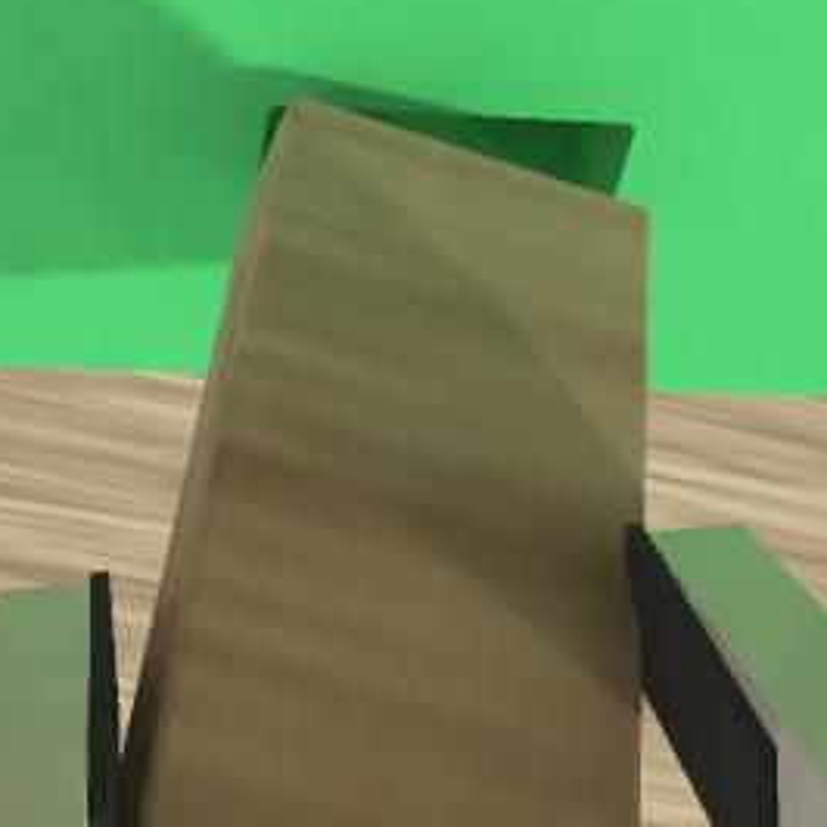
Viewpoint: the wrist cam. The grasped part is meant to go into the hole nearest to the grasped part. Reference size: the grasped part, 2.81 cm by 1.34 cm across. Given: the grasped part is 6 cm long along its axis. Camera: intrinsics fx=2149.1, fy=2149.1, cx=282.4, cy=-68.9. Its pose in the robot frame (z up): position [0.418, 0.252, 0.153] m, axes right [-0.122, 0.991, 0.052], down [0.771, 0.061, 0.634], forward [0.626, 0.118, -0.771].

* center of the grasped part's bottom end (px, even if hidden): [444, 206]
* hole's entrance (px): [440, 177]
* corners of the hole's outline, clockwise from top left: [269, 104], [637, 123], [599, 246], [249, 230]
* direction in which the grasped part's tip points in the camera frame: [0.15, -0.61, 0.78]
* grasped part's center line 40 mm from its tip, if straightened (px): [516, 685]
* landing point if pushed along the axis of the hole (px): [436, 154]
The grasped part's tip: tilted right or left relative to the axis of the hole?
right
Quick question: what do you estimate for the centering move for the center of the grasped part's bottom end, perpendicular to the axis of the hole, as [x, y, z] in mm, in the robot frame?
[2.6, 0.7, 0.0]
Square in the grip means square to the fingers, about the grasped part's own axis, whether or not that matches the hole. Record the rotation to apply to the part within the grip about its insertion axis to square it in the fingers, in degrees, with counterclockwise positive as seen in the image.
+17°
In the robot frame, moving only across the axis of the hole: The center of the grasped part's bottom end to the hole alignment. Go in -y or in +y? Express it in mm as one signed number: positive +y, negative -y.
1
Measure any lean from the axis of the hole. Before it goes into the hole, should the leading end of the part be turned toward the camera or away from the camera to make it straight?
toward
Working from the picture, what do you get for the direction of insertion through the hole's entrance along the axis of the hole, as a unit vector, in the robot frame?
[0.00, 0.00, -1.00]
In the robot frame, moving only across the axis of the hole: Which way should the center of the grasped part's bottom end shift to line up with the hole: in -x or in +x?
+x
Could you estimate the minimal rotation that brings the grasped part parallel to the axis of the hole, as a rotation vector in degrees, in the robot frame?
[-11, 0, 0]
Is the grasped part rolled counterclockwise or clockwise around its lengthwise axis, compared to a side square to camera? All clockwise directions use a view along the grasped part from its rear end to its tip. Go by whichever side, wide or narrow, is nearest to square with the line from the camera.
clockwise
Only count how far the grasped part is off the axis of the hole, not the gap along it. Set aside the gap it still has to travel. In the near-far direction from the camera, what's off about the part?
It's too near the camera.
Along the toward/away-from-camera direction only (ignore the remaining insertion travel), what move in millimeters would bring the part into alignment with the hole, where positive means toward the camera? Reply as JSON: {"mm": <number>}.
{"mm": -3}
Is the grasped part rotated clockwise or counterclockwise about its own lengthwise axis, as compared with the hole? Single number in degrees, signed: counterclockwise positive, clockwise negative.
-10
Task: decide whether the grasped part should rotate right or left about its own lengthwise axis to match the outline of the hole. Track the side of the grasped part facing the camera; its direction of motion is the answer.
left
